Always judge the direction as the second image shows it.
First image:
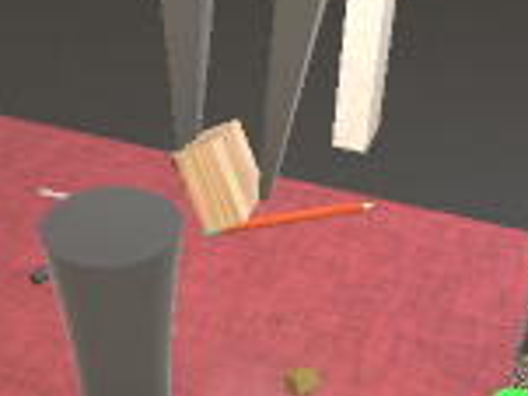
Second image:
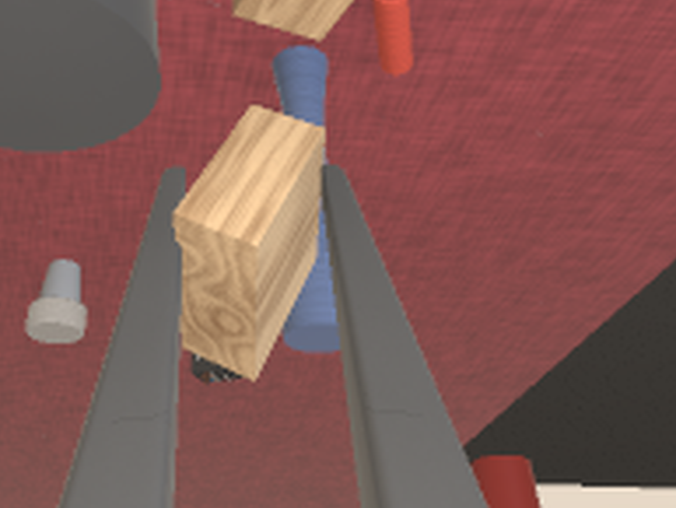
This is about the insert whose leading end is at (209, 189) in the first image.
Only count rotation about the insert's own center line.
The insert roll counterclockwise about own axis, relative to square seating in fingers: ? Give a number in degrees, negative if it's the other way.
-27
